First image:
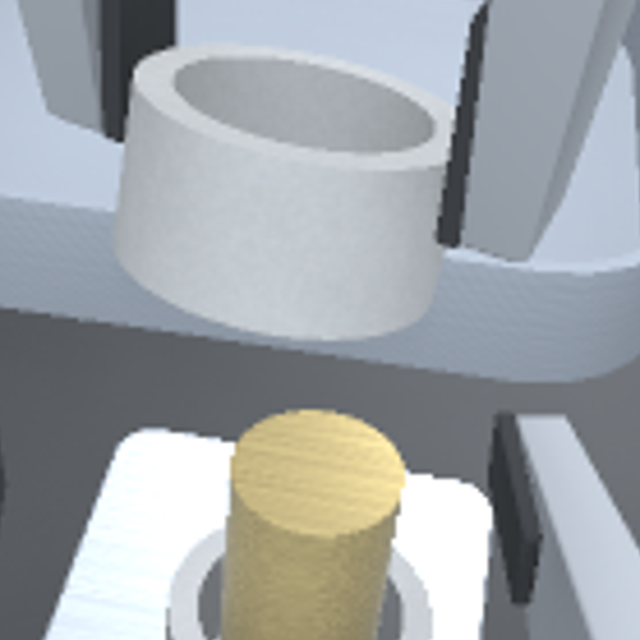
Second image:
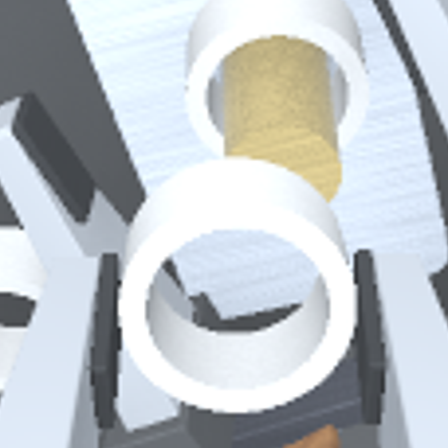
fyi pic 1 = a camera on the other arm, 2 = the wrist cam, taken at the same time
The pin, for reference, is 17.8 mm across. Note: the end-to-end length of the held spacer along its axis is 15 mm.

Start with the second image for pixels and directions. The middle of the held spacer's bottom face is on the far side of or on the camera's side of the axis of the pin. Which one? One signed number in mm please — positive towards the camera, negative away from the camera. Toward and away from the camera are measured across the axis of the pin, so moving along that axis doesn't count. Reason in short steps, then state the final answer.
The second image: leading end at (235, 259), pin at (282, 176)
The first image: leading end at (273, 263), pin at (317, 470)
Let g be the gap along the axis, d the offset away from the second image's camera, and s the offset to the right in the second image
s ≈ -7.2 mm
In the second image it looks 10.9 mm out along the axis: 0.58 g + 0.81 d + 0.03 s = 10.9
In the first image it looks 18.4 mm out along the axis: 0.71 g - 0.67 d - 0.2 s = 18.4
Solving: g = 22.0 mm, d = -2.0 mm
Answer: 2.0

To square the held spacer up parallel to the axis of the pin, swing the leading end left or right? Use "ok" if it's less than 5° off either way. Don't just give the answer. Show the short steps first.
Leading end at (235, 259)
10 mm back along its center line: (237, 292)
If it were straight, that would be at (236, 307)
The difference has a component of 1.5 px right
At about 7.72 px/mm, that's 1.5 / 7.72 = 0.2 mm
Its tail end leans asin(0.2 / 10) = 1° that way, so its leading end points left
Answer: ok

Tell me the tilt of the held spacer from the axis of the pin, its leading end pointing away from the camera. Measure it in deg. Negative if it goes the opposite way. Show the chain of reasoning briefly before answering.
If it were straight, the held spacer would be seen about 39° from end-on
It's seen about 25° from end-on
Its tail end leans 39 - 25 = 14° towards the camera, so its leading end points away from the camera
Answer: 14
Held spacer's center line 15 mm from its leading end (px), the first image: (304, 106)
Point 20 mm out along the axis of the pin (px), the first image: (336, 315)
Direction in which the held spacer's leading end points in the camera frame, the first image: [-0.17, 0.83, 0.53]
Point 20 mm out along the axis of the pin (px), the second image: (288, 259)
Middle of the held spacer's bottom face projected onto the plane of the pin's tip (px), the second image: (233, 167)
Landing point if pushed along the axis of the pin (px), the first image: (259, 435)
